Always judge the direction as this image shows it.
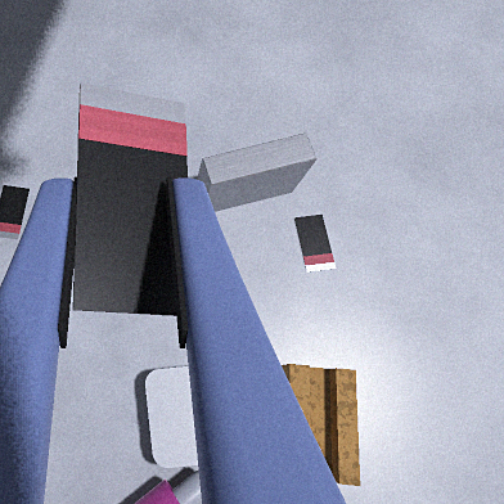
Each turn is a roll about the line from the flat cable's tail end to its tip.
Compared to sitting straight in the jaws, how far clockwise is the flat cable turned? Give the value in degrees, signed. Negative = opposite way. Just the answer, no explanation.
19
